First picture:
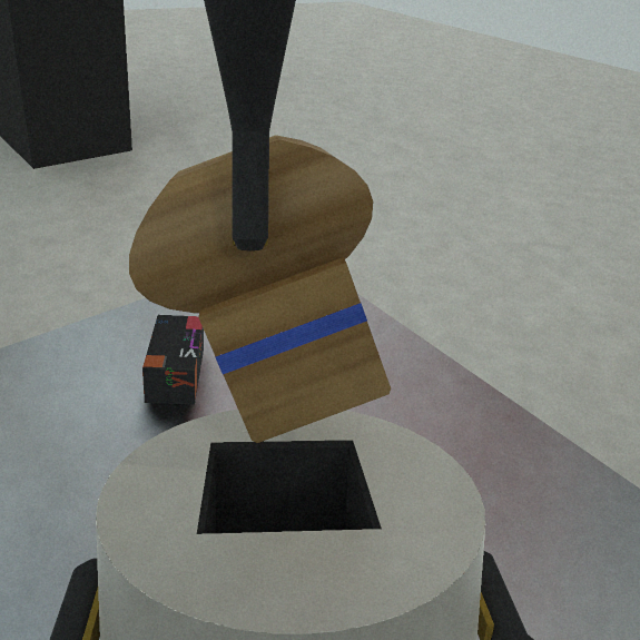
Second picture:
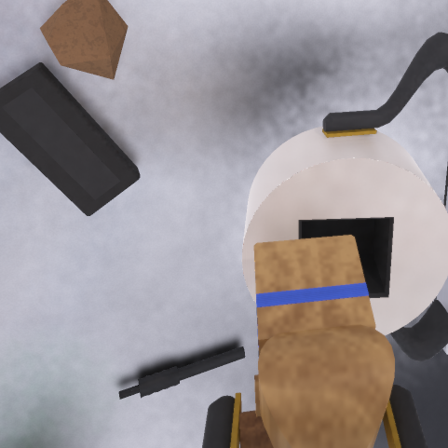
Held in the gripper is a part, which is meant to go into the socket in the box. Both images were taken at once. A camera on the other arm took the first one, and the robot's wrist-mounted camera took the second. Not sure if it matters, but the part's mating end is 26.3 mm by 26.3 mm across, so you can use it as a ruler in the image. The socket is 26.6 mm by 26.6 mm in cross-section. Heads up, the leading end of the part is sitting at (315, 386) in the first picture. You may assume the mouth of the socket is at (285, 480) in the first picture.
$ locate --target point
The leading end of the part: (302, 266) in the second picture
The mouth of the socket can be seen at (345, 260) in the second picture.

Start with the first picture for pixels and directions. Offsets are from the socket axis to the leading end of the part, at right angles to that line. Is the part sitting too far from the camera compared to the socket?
Yes

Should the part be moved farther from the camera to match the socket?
No

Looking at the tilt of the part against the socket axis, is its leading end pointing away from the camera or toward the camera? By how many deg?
Away, 6 degrees

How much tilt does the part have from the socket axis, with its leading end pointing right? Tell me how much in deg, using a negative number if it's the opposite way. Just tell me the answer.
+21

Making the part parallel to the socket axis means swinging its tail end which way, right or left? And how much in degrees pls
Right, 21 degrees

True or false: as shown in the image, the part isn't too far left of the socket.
True

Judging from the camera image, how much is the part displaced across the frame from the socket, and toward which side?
5.2 mm toward the right
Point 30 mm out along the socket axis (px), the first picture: (288, 317)
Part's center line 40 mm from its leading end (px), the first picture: (242, 199)
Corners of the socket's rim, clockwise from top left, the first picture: (215, 444), (348, 442), (374, 525), (203, 529)
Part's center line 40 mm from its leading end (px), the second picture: (324, 426)
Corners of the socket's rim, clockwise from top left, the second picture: (302, 222), (390, 220), (385, 294), (301, 298)
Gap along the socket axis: 11.8 mm
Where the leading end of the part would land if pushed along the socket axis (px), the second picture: (300, 243)
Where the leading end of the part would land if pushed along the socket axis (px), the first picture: (314, 442)

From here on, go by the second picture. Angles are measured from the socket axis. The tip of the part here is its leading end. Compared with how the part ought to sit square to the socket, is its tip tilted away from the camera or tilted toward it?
Toward it

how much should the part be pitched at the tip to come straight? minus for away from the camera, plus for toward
-22°
